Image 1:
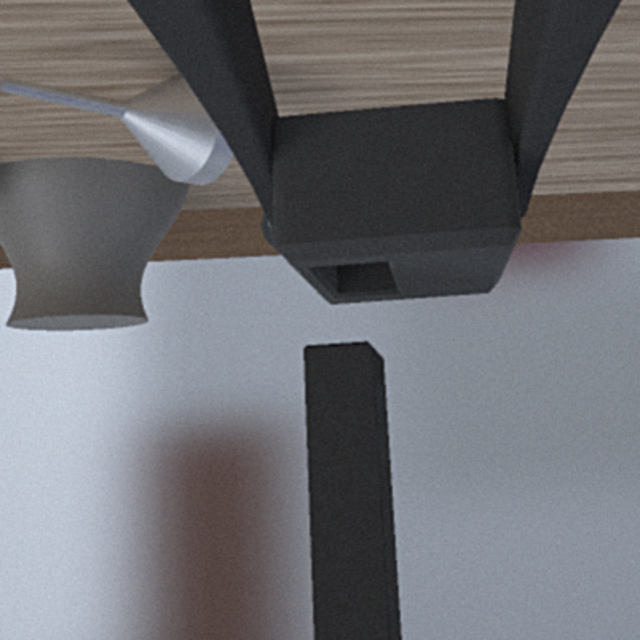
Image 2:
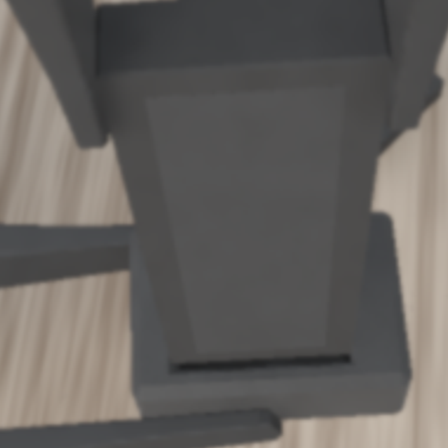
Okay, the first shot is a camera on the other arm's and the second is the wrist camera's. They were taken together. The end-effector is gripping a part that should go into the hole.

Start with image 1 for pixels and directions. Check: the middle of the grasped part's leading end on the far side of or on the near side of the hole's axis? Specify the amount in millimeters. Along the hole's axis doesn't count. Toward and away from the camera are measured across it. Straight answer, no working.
Far side, 0.2 mm
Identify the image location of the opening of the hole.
(360, 282)
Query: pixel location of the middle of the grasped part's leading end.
(347, 350)
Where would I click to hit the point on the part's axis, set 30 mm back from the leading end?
(358, 565)
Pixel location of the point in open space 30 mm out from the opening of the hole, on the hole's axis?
(372, 487)
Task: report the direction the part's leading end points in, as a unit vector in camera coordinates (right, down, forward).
[-0.06, -0.95, 0.30]
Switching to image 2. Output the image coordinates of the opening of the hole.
(260, 337)
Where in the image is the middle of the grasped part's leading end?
(259, 332)
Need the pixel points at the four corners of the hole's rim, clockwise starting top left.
(171, 313), (345, 304), (351, 361), (172, 371)
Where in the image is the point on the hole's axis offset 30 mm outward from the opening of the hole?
(256, 276)
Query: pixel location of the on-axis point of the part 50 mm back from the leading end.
(252, 215)
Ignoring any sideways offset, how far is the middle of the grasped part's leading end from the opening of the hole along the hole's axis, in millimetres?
10.4 mm
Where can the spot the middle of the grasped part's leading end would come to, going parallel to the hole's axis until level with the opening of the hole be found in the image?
(260, 351)
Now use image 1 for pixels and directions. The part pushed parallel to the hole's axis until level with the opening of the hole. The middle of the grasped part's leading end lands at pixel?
(344, 283)
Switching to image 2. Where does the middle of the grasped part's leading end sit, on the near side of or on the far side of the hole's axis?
Near side
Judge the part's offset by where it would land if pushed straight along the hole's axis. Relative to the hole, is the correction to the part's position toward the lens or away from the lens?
Away from the lens
